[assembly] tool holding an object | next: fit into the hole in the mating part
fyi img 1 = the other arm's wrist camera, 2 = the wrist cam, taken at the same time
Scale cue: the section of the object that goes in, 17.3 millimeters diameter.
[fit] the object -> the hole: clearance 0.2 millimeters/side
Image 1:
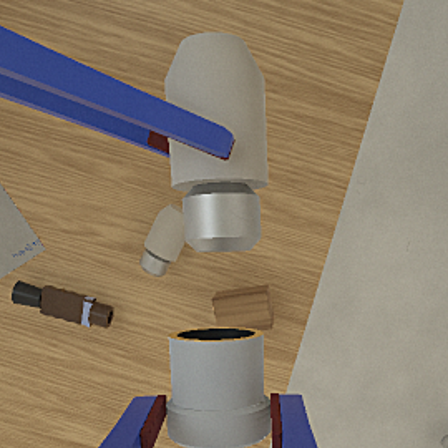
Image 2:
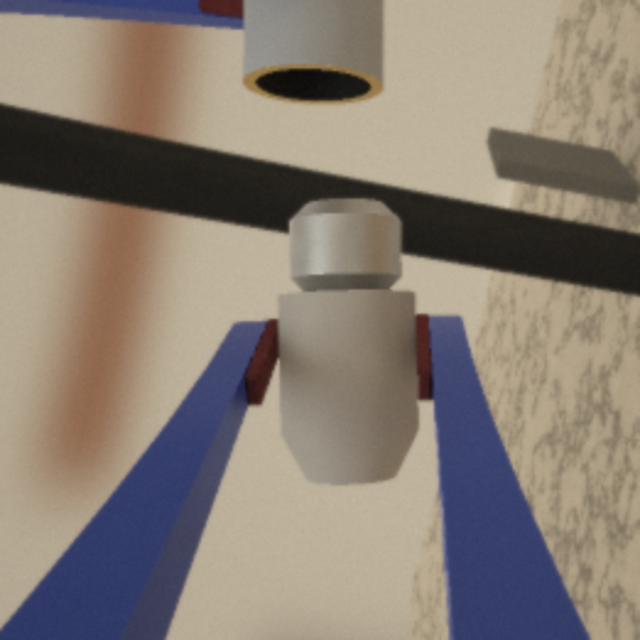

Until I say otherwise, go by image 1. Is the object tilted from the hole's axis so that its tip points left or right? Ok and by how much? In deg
1° right

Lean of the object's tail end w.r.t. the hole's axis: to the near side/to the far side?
Far side

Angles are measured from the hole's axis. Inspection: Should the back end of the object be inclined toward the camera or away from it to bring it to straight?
The back end should be inclined 2° toward the camera.

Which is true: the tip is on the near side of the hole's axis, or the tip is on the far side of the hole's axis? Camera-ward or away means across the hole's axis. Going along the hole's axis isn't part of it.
Far side

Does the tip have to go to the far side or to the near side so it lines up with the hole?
Near side
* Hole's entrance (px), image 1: [216, 334]
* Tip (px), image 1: [223, 251]
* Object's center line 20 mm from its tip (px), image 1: [218, 157]
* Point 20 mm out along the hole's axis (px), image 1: [213, 242]
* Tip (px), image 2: [344, 205]
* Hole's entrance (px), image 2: [313, 85]
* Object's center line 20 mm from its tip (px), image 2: [347, 333]
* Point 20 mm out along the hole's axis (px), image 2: [312, 215]
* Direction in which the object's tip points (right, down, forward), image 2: [-0.03, -1.00, 0.05]
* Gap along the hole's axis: 18.2 mm
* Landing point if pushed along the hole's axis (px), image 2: [345, 89]
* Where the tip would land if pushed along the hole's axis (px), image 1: [226, 330]

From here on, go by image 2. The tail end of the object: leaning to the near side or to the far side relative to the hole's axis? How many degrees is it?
2° to the near side
